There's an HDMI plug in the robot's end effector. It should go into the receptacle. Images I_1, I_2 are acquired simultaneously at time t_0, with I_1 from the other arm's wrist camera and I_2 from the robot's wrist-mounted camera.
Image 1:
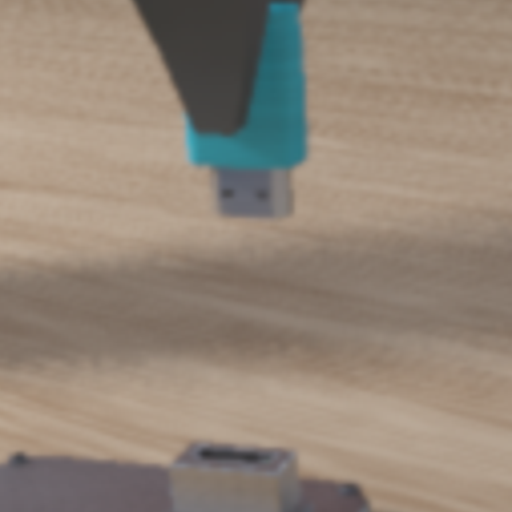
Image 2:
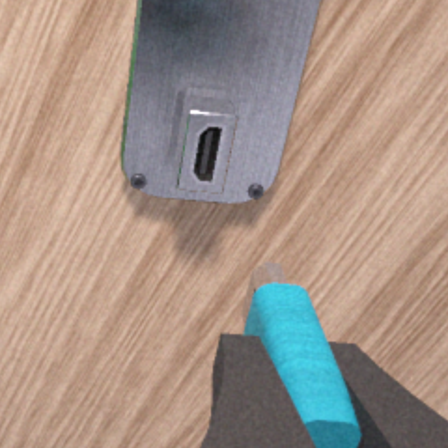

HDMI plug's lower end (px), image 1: (251, 215)
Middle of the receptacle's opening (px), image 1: (233, 456)
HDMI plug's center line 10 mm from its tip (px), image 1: (247, 156)
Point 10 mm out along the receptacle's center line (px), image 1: (229, 404)
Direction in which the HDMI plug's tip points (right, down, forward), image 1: [0.05, 0.88, 0.47]
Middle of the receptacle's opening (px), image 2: (206, 154)
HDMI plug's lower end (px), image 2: (258, 293)
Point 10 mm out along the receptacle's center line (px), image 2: (212, 175)
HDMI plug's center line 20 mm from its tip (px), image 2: (286, 384)
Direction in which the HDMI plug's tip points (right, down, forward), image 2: [0.01, -0.46, 0.89]
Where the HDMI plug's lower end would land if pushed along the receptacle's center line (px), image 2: (222, 174)
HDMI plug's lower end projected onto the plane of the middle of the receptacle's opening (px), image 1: (267, 448)

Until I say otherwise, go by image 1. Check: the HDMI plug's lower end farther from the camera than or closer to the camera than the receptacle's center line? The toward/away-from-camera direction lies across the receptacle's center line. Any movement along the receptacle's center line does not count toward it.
Farther

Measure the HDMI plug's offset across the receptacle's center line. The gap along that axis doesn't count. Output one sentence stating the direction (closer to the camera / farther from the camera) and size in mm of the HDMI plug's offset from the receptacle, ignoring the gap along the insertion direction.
The HDMI plug is 2 mm farther from the camera.

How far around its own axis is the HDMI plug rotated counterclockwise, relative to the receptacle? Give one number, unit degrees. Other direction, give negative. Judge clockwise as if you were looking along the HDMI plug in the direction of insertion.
0.0

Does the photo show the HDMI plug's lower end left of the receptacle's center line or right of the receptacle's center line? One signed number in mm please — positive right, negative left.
6

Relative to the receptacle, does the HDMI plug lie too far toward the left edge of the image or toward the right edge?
It lies too far toward the right edge.

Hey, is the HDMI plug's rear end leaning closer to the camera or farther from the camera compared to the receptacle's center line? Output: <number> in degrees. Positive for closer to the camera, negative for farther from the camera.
0.2

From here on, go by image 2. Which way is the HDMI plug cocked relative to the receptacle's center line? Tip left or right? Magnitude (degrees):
Right, 0.2 degrees
